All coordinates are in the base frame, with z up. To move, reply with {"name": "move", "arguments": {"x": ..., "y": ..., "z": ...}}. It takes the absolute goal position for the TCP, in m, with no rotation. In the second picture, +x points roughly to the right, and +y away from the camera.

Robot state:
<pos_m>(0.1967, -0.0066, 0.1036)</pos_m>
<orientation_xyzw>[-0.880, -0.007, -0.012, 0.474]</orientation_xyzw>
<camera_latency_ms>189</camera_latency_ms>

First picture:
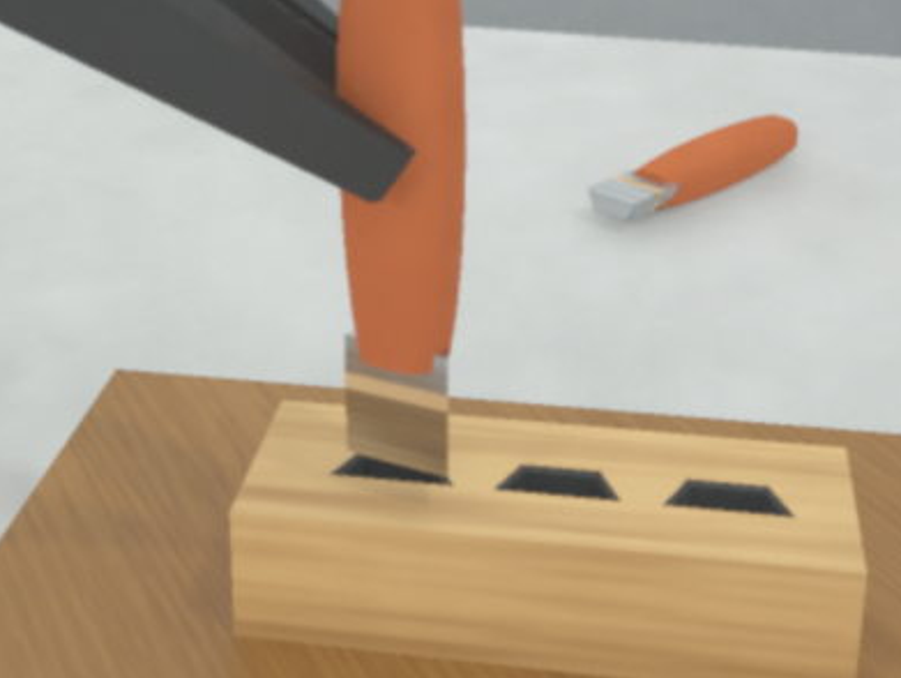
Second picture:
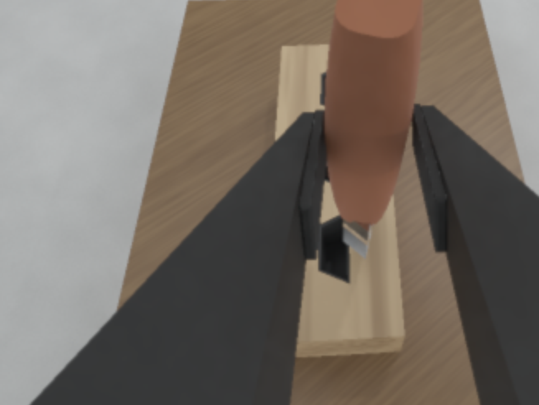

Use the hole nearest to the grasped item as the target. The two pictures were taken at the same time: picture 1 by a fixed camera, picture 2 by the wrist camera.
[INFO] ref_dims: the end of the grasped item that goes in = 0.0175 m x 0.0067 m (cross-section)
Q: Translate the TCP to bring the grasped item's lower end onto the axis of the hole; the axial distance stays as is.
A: {"name": "move", "arguments": {"x": 0.1889, "y": -0.0097, "z": 0.1036}}
